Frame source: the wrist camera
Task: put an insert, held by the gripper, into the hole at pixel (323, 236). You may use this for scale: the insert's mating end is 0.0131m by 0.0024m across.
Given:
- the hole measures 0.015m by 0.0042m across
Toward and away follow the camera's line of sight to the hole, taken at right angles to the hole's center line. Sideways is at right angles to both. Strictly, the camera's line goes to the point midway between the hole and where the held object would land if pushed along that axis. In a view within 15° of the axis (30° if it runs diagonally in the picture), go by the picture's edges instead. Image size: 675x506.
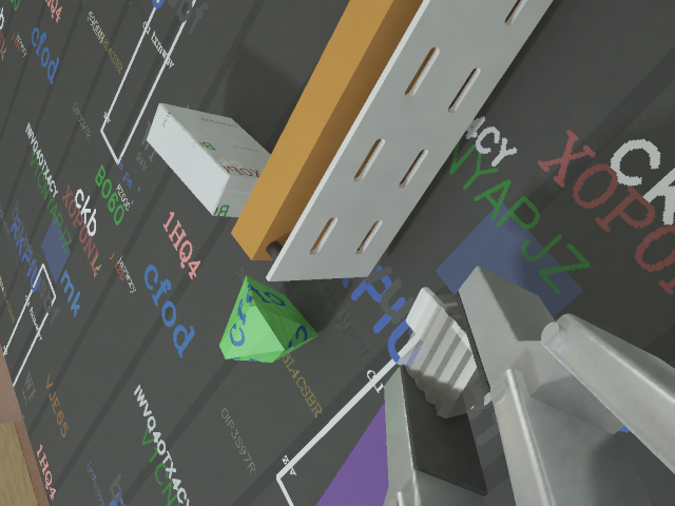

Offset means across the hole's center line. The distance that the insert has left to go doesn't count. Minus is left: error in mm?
7.0 mm
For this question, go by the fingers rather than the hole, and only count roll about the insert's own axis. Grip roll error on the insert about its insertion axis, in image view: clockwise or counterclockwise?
counterclockwise
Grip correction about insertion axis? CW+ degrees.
+8.5°
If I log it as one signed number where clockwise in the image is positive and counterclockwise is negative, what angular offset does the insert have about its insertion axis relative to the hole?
-8.1°
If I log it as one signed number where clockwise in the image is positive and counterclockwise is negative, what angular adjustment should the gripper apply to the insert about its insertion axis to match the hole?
8.1°
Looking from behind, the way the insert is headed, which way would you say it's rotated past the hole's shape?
Counterclockwise.
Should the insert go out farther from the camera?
No
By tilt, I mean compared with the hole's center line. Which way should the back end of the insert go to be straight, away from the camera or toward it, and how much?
Away from the camera, 11.1 degrees.
